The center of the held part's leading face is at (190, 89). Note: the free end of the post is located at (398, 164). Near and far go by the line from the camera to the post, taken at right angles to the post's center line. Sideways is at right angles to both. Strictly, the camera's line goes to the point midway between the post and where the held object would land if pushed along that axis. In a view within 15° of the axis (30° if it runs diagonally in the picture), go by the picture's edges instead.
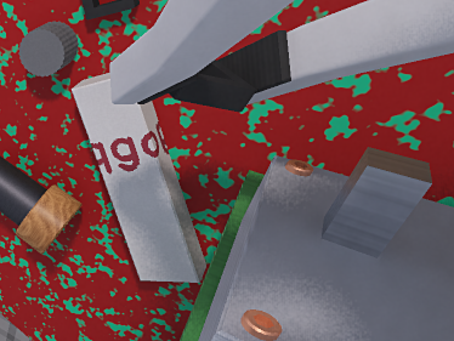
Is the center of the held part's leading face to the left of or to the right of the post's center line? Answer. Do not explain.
Left
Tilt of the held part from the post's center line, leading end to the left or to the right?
Left
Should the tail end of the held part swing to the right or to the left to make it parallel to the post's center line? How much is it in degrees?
Left, 9°
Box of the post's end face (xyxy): [367, 146, 432, 183]
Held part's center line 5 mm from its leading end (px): (201, 70)
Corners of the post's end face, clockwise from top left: (367, 146), (428, 162), (432, 183), (367, 165)
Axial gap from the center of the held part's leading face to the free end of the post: 3.1 mm
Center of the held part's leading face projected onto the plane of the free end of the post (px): (185, 102)
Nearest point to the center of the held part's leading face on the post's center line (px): (407, 150)
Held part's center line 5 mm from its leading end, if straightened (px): (197, 69)
